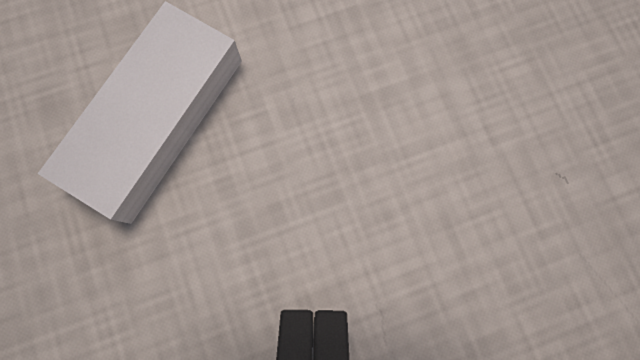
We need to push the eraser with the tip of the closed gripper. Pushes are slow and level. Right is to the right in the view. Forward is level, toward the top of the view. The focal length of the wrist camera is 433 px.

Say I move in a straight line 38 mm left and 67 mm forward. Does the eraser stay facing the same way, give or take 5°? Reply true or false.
false

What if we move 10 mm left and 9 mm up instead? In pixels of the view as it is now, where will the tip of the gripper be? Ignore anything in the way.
(270, 339)

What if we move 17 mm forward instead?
(314, 262)
